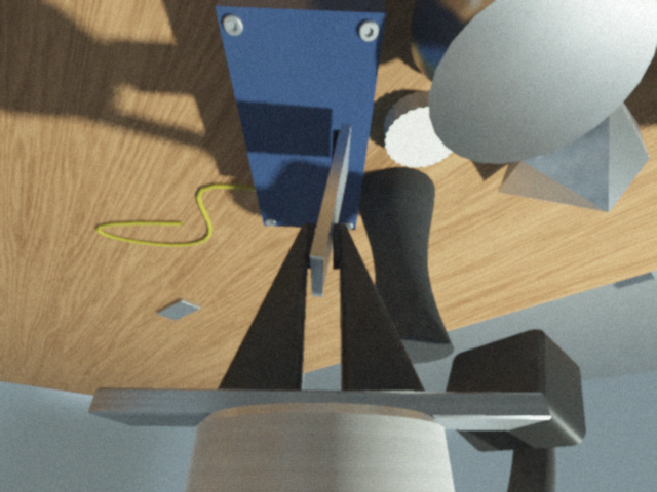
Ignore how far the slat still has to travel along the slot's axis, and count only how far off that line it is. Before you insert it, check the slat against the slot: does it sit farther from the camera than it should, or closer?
Closer
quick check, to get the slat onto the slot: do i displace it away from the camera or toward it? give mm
away from the camera, 11.1 mm
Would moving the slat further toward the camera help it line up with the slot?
No
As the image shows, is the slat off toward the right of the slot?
Yes
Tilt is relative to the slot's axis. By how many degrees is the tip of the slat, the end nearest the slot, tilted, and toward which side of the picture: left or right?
7° to the right
